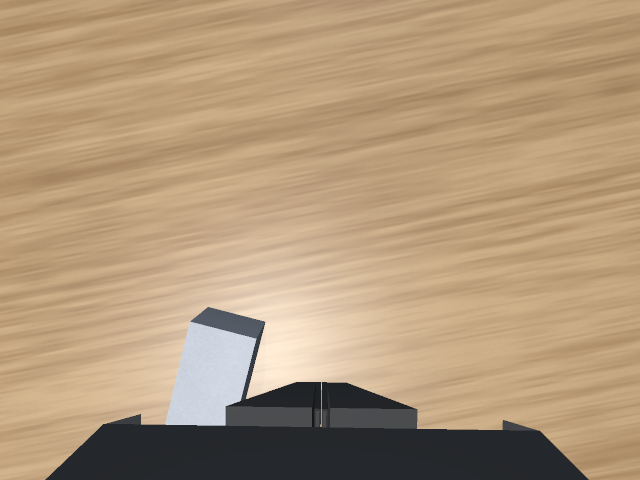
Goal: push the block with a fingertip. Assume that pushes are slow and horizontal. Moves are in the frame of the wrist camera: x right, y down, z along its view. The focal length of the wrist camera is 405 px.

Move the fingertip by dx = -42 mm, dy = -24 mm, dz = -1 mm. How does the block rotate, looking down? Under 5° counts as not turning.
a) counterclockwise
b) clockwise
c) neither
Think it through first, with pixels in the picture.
The push goes from (321, 405) to (199, 335).
In the picture, it goes mostly left.
The center of mass is at (216, 379).
The push's line passes above the center of mass.
Pushing left, above the center of mass, turns it counterclockwise.
Answer: a

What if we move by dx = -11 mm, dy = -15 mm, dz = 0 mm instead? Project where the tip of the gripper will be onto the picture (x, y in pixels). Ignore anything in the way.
(288, 361)

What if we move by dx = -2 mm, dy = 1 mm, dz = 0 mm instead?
(316, 408)
